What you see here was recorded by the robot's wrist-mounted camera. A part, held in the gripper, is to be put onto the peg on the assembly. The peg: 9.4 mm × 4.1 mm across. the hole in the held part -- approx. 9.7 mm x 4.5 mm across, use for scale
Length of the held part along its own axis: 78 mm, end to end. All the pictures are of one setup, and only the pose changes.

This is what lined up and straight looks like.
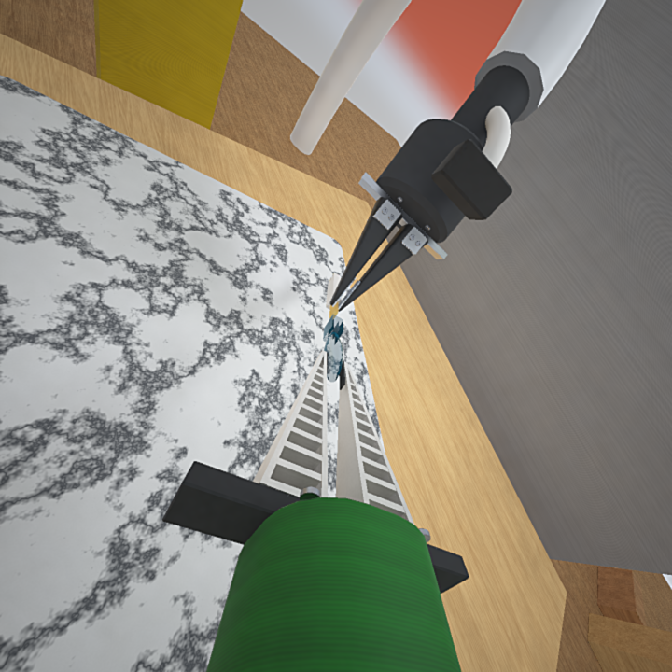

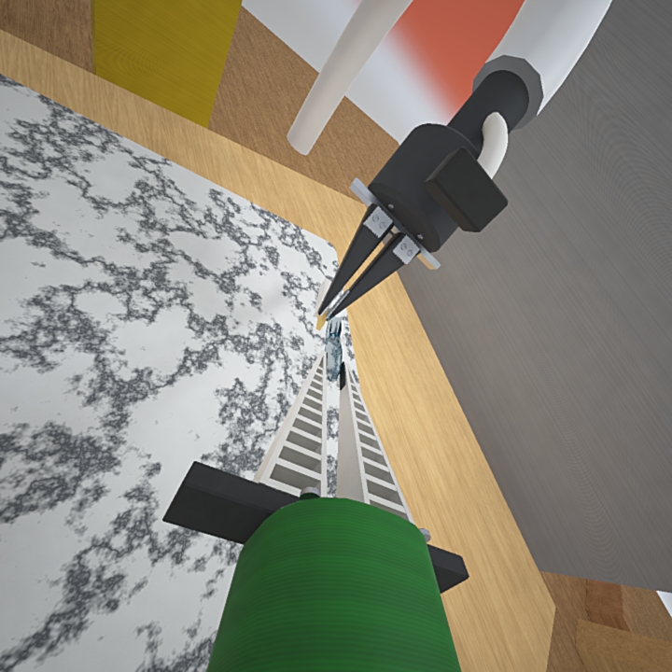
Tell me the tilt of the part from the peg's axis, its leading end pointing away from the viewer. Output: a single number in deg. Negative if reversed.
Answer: 1
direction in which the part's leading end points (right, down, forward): [-0.01, -0.44, 0.90]
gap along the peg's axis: 5.4 mm

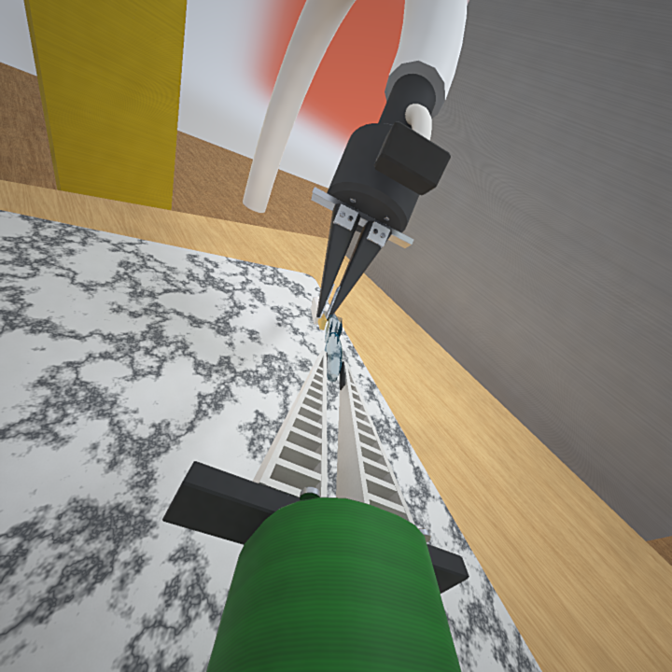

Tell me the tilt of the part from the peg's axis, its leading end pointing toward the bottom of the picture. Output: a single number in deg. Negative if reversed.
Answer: -11
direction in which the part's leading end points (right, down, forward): [0.00, -0.44, 0.90]

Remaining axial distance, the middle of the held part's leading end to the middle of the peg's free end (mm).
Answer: Can't tell exactly when looking along the axis: roughly 4 to 28 mm. A look from the side would help.

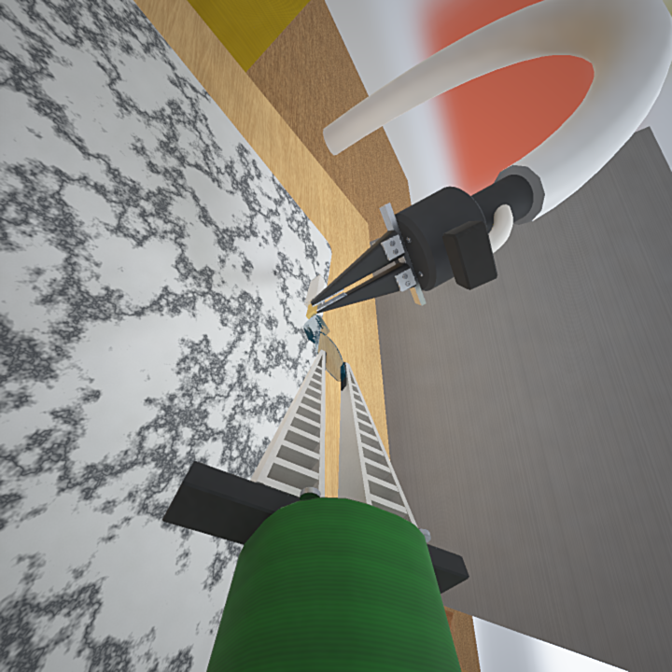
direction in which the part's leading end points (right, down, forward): [-0.29, -0.45, 0.85]

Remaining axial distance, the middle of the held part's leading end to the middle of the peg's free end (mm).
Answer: Can't tell exactly from this far: roughly 18 to 43 mm. A closer look would settle it.

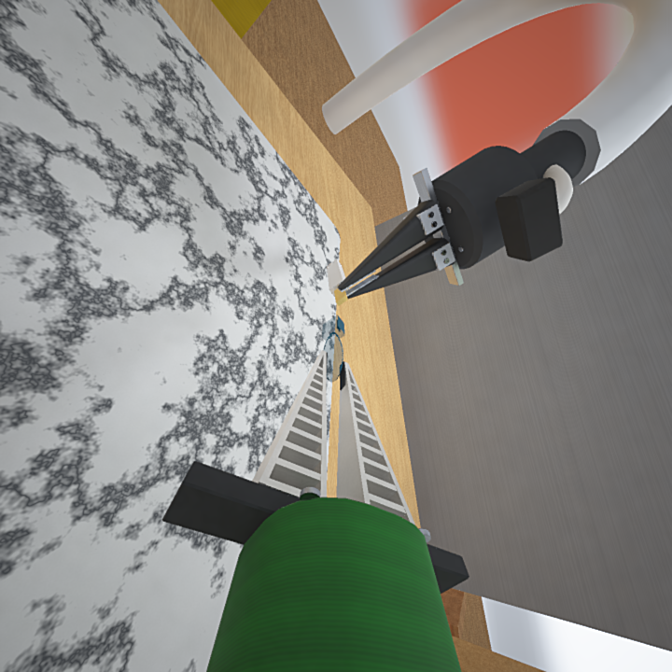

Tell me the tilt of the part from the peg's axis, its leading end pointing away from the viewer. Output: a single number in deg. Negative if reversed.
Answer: 1
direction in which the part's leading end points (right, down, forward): [0.00, -0.44, 0.90]
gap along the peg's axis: 2.0 mm

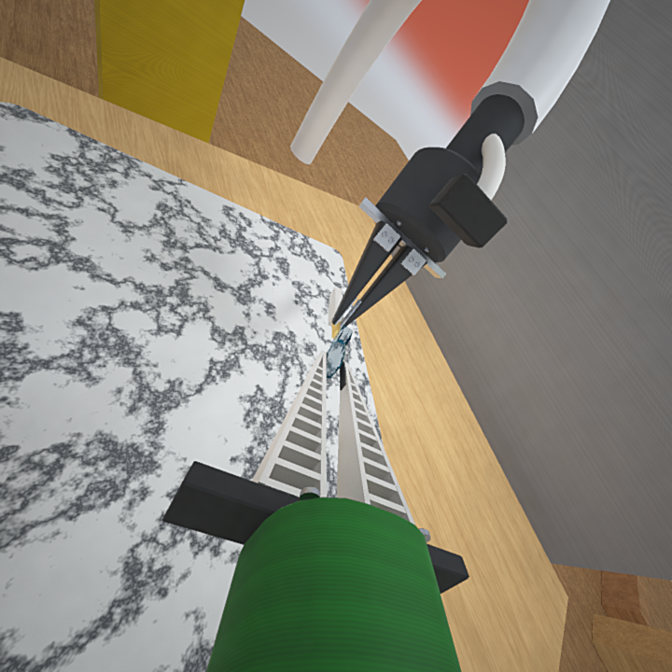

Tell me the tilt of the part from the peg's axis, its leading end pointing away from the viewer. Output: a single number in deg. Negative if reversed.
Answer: 9
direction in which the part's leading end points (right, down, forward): [0.14, -0.30, 0.95]
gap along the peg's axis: 18.6 mm

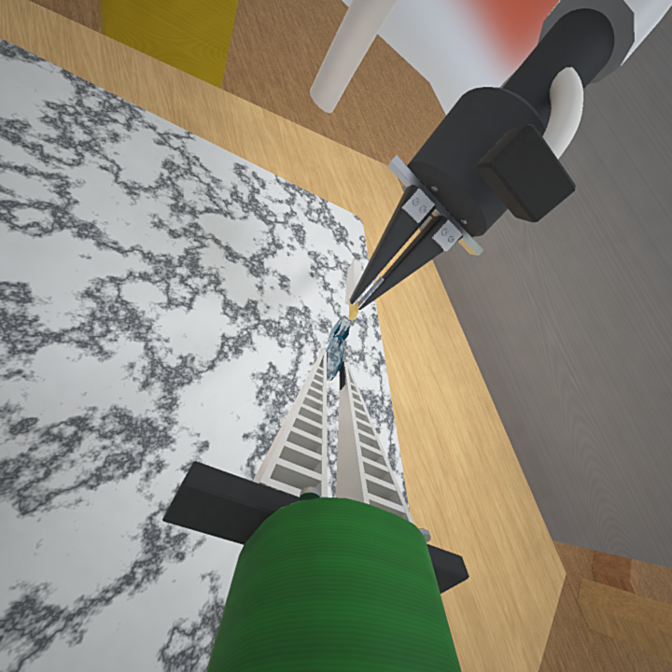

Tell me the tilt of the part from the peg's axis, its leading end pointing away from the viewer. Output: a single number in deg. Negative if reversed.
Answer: 10
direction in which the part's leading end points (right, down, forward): [0.10, -0.40, 0.91]
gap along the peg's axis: 9.8 mm

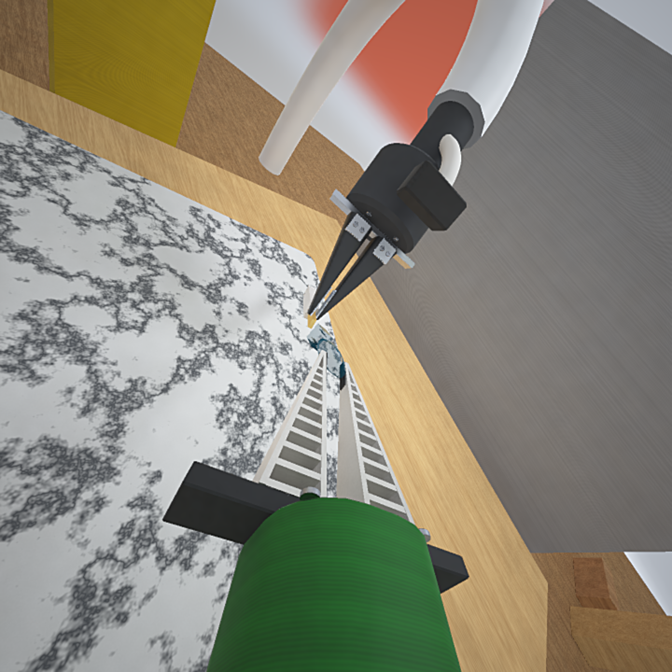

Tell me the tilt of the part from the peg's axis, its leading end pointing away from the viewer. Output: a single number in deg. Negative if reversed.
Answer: 4
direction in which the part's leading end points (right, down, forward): [-0.25, -0.31, 0.92]

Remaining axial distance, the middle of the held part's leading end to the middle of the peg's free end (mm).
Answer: Can't tell exactly from this far: roughly 17 to 42 mm. A closer look would settle it.
